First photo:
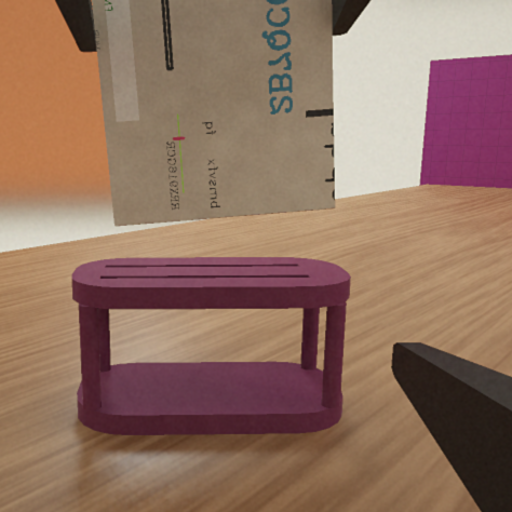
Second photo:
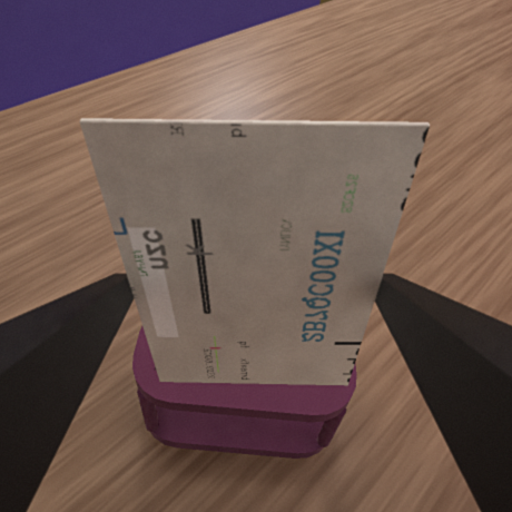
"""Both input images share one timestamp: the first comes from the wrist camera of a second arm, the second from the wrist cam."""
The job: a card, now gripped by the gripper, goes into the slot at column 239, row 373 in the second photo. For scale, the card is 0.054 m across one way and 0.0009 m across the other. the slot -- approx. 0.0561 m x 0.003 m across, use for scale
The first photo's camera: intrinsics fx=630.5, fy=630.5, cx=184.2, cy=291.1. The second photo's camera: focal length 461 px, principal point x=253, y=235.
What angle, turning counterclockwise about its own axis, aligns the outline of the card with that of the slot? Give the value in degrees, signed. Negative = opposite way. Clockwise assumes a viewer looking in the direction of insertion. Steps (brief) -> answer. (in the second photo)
Across its tip, its midline runs from x=165, y=380 to x=342, y=384
Matched to the slot, that would run from x=165, y=377 to x=343, y=387
So it's rolled about 2° counterclockwise
Final answer: -2
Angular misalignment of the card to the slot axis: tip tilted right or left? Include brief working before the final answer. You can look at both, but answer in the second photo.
Tip at x=253, y=382
50 mm back along its center line: x=253, y=271
If it were straight, that would be at x=270, y=273
The difference has a component of 17.2 px left
At about 4.76 px/mm, that's 17.2 / 4.76 = 3.6 mm
Its rear end leans asin(3.6 / 50) = 4° that way, so its tip points right
Final answer: right
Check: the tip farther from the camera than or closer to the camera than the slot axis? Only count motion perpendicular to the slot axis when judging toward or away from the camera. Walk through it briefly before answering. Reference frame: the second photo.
The second photo: tip at x=253, y=382, slot at x=239, y=373
The first photo: tip at x=225, y=217, slot at x=205, y=276
Let g be the gap along the axis, d the offset away from the second photo's camera, and s the offset to the right in the second photo
s ≈ 4.8 mm
In the second photo it looks -2.0 mm out along the axis: 0.46 g + 0.89 d - 0.03 s = -2.0
In the first photo it looks 14.5 mm out along the axis: 0.98 g + 0.22 d = 14.5
Solving: g = 17.3 mm, d = -11.0 mm
Final answer: closer
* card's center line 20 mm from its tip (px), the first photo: x=220, y=132
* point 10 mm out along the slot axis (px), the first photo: x=205, y=239
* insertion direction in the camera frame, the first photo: [0.00, 0.97, 0.24]
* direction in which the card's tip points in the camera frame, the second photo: [0.00, 0.70, 0.72]
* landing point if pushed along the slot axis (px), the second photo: x=249, y=407
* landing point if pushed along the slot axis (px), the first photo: x=224, y=286
